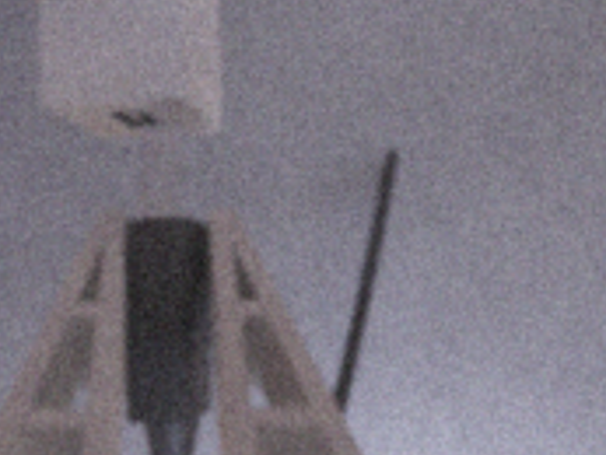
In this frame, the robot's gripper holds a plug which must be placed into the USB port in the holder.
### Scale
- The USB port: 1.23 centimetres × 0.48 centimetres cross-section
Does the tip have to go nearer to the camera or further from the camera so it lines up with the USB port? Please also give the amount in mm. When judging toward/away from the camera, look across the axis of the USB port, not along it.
Hard to tell from this view: probably between 0.0 mm and 12.0 mm further. I'd look again from closer, or from another side.
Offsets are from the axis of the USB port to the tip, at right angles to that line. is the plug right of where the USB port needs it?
yes
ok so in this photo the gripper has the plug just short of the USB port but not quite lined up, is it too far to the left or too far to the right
too far to the right
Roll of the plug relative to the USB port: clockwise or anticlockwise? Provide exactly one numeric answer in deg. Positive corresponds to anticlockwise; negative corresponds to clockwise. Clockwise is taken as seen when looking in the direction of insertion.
-1
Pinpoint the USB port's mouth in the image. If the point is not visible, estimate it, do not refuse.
(138, 119)
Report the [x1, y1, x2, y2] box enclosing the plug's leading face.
[141, 122, 193, 138]
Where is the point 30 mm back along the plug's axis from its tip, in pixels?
(170, 360)
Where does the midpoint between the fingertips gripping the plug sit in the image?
(167, 236)
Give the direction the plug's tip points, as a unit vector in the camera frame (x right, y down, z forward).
[-0.01, -1.00, 0.03]
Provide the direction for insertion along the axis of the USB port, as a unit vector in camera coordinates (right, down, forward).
[-0.01, -1.00, 0.03]
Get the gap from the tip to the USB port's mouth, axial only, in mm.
2.0 mm
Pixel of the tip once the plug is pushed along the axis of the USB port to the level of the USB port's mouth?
(168, 115)
